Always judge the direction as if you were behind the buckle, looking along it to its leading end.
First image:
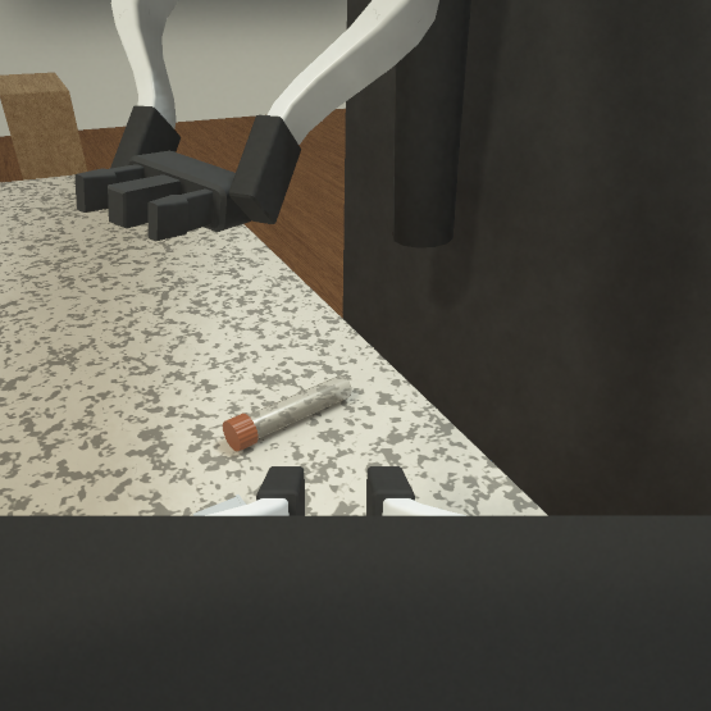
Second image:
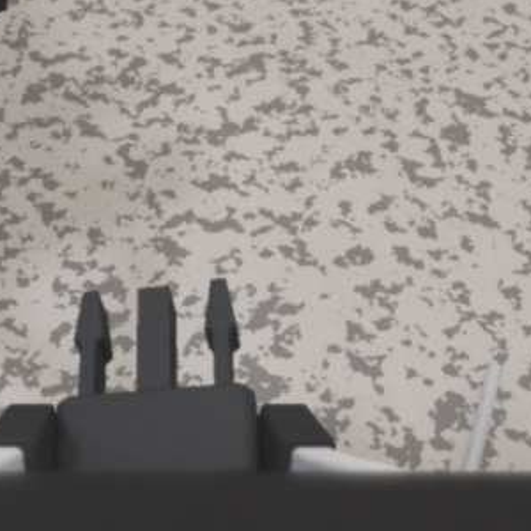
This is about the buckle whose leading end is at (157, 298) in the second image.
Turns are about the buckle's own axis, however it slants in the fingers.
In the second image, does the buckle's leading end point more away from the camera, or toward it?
Away

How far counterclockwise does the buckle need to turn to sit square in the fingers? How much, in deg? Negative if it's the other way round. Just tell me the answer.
-10
